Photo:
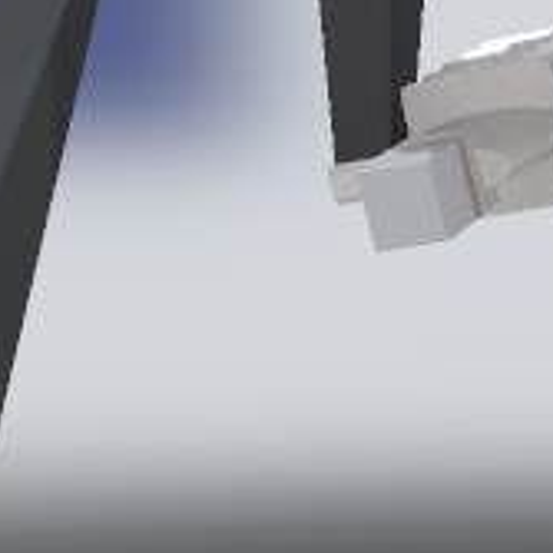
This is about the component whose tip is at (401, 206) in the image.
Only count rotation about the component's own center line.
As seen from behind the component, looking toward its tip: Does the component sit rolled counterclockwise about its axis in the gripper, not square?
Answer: No
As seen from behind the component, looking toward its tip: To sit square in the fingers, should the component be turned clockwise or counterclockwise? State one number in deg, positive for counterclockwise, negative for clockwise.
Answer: 7
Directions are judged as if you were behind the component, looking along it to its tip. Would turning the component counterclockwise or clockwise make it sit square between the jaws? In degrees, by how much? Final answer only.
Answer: Counterclockwise, 7°
